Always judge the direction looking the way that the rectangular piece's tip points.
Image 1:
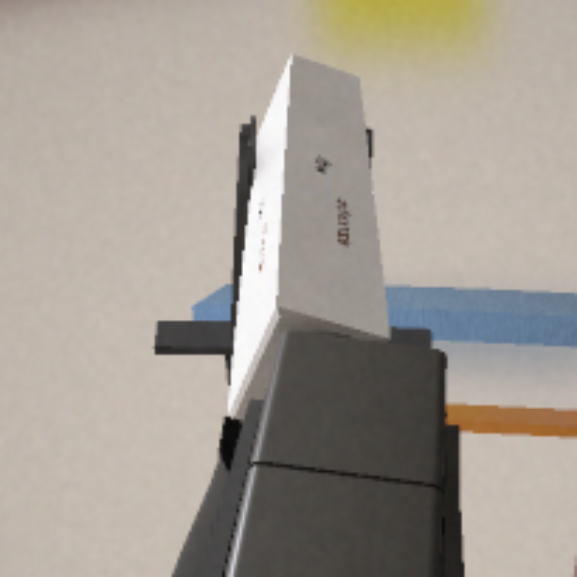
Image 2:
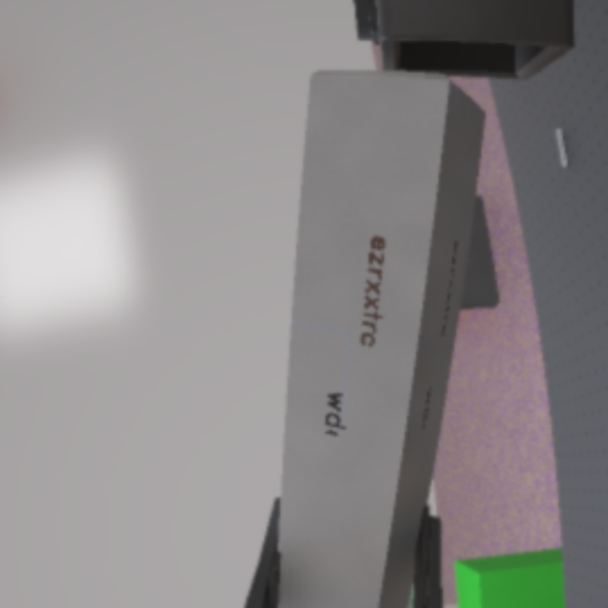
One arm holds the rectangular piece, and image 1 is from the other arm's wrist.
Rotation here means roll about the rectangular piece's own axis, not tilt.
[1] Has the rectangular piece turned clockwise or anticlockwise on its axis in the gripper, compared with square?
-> anticlockwise
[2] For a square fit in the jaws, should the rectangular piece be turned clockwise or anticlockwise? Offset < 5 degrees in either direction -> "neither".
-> clockwise
